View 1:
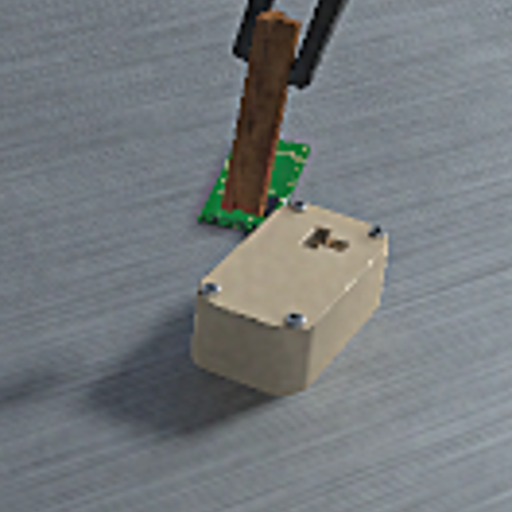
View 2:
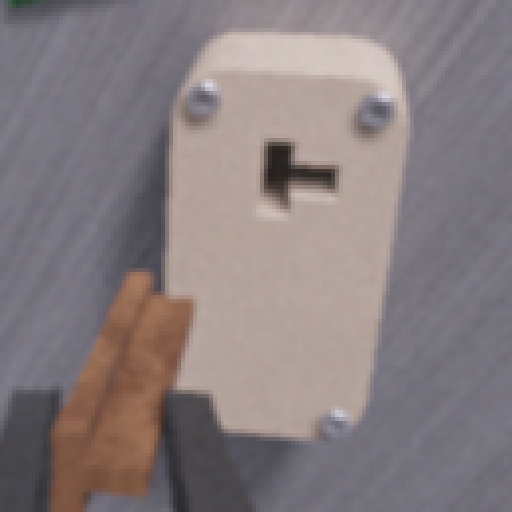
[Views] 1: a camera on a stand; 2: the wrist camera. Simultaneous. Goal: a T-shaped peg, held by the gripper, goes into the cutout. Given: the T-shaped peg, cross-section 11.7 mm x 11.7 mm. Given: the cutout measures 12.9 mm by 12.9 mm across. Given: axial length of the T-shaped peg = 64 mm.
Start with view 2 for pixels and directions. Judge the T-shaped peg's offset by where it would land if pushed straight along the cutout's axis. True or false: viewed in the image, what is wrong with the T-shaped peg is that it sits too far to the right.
False
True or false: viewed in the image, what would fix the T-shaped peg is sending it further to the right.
True
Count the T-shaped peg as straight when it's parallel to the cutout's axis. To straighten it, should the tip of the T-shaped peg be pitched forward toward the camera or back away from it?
The tip should be pitched forward toward the camera.
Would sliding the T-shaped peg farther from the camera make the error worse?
Yes
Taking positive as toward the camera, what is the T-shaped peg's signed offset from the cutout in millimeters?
-22.7 mm
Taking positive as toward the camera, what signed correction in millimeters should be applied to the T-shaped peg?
+22.7 mm
